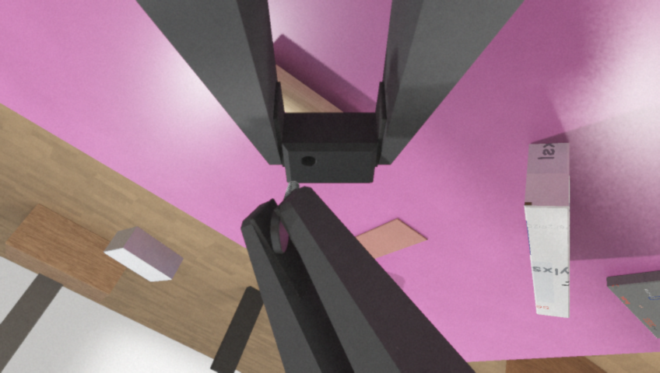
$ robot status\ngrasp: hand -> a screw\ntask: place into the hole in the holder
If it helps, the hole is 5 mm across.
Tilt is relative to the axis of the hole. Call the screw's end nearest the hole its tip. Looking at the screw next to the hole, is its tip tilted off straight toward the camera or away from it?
Its tip is tilted off away from the camera.
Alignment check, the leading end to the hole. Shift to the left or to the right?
Right
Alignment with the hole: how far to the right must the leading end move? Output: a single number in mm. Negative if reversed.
4.3
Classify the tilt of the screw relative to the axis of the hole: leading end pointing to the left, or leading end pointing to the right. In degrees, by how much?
Right, 8.7°
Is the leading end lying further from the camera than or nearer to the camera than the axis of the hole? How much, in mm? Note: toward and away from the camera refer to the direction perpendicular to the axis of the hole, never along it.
Further, 2.6 mm
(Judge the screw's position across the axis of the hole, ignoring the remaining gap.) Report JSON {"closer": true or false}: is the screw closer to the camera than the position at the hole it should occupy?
{"closer": false}
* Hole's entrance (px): (308, 161)
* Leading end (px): (294, 185)
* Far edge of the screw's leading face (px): (293, 189)
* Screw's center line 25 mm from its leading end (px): (276, 241)
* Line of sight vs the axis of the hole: 49.7°
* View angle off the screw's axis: 41.3°
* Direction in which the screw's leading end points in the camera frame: [0.13, -0.63, 0.76]
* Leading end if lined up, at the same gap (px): (307, 180)
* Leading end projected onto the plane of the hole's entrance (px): (295, 165)
